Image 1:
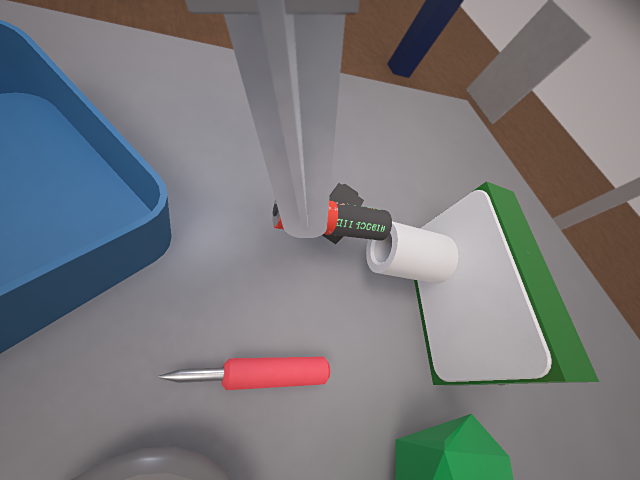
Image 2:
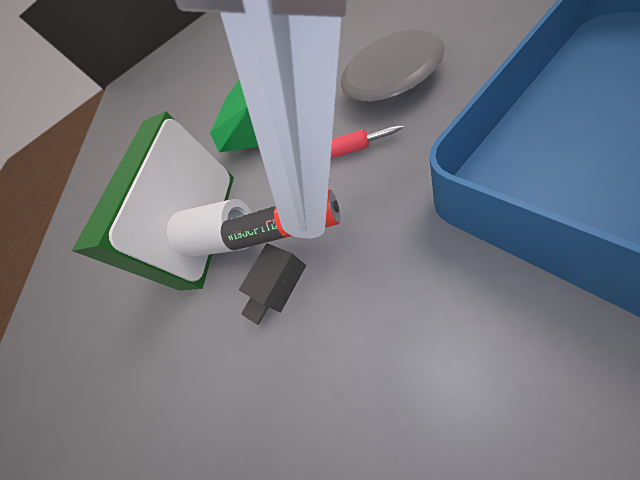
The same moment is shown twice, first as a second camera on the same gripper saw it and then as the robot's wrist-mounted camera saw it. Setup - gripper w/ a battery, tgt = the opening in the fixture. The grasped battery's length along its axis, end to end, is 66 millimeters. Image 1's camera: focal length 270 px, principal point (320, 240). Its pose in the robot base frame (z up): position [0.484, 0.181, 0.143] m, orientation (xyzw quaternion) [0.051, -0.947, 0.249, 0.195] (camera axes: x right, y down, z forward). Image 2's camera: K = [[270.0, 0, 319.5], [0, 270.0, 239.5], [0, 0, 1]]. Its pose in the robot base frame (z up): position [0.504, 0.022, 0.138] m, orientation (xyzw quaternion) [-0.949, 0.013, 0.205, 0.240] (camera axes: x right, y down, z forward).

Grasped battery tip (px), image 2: (231, 235)
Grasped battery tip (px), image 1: (382, 225)
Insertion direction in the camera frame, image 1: [0.92, 0.19, 0.34]
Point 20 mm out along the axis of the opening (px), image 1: (351, 240)
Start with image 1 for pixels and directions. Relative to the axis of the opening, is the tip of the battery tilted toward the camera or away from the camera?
Away
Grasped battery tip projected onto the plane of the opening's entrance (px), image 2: (229, 235)
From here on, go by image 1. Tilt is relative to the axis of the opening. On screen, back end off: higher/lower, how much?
Lower, 5°
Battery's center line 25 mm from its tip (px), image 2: (267, 225)
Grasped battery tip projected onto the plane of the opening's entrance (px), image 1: (384, 225)
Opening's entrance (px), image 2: (239, 224)
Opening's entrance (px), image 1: (380, 246)
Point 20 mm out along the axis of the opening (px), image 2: (266, 219)
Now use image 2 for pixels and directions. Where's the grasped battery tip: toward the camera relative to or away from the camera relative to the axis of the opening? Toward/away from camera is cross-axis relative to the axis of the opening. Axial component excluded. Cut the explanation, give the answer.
Toward
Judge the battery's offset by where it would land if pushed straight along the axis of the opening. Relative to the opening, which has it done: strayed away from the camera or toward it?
toward
